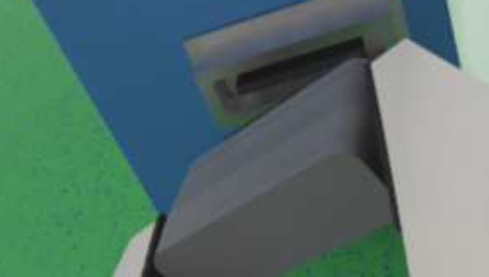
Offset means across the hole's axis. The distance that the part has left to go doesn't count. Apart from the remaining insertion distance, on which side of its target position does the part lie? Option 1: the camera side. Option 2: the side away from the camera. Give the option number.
2
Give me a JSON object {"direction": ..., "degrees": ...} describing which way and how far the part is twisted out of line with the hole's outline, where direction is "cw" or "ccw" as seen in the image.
{"direction": "ccw", "degrees": 22}
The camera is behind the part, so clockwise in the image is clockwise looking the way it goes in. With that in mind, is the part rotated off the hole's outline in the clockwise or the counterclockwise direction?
It's rotated off in the counterclockwise direction.
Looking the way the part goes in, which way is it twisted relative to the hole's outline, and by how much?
Counterclockwise, 22°
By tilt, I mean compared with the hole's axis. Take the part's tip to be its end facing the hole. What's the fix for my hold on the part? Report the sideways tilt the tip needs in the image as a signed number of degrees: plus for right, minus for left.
-9°
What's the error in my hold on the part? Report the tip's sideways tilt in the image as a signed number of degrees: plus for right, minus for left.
9°
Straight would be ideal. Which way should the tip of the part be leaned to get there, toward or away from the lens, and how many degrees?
Away from the lens, 3°
